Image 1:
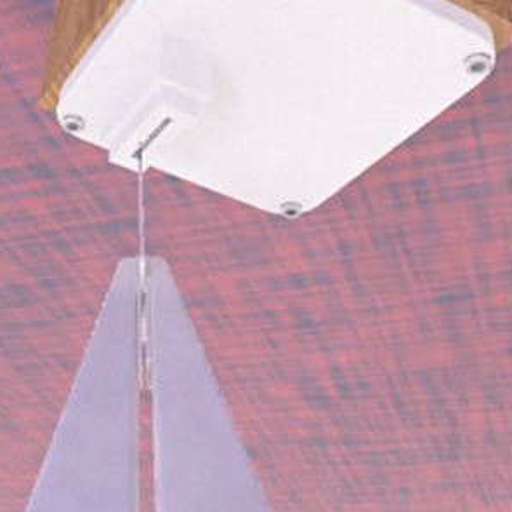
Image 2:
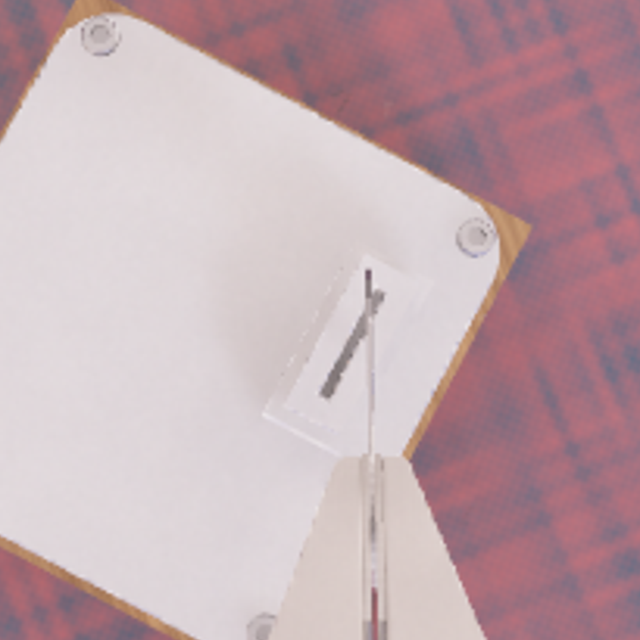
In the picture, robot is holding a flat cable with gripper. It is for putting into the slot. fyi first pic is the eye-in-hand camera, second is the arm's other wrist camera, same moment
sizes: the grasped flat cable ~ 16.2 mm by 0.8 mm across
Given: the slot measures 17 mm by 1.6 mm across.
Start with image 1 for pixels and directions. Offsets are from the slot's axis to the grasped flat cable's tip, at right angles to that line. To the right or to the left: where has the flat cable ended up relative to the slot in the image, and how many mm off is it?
To the left, 1 mm
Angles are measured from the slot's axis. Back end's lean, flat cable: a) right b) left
a
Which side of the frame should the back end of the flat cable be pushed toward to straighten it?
Left
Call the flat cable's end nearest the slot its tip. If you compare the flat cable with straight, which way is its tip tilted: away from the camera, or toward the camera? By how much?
Away from the camera, 30 degrees
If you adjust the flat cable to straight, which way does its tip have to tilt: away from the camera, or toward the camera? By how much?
Toward the camera, 30 degrees
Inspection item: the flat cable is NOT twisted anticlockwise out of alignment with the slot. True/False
False
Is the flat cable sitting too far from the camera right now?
Yes
